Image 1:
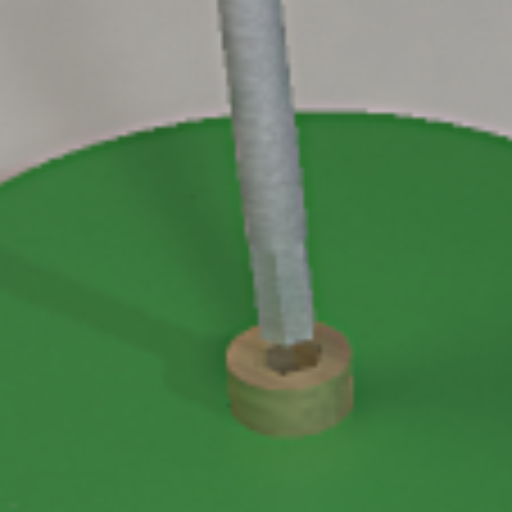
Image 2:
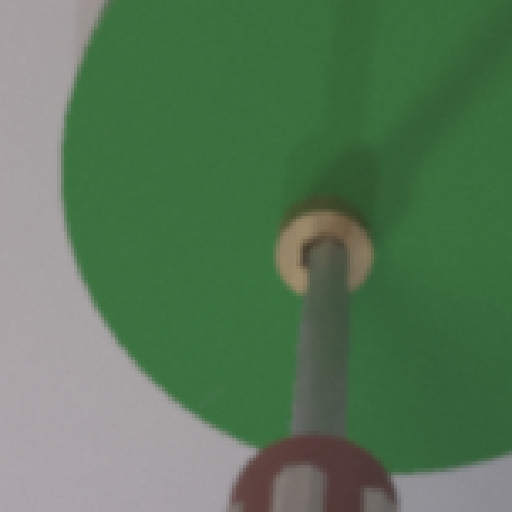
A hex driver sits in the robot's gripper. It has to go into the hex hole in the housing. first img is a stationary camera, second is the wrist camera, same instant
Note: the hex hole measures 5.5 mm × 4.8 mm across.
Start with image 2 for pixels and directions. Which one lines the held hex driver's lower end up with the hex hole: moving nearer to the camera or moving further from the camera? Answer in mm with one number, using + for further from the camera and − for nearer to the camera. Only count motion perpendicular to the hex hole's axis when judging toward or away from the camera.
0
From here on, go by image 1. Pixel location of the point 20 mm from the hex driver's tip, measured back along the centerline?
(264, 132)
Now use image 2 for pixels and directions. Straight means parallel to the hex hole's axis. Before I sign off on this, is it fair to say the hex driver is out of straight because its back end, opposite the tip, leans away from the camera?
No
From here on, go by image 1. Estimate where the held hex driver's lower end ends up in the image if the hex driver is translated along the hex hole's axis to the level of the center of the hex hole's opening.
(289, 349)
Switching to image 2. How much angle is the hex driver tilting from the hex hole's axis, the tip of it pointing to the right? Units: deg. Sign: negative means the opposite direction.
1.4
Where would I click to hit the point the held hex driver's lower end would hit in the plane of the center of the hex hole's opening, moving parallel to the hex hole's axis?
(329, 253)
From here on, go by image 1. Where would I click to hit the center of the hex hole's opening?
(288, 354)
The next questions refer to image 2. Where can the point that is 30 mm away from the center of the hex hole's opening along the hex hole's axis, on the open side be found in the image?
(323, 381)
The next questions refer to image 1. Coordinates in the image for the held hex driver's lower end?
(288, 332)
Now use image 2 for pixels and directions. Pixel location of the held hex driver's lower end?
(329, 260)
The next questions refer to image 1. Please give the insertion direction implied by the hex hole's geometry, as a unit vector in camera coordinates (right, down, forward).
[0.04, 0.74, 0.67]
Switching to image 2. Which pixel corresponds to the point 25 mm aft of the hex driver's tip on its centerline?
(323, 357)
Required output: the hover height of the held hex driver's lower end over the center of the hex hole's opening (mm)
2
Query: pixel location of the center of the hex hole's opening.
(324, 255)
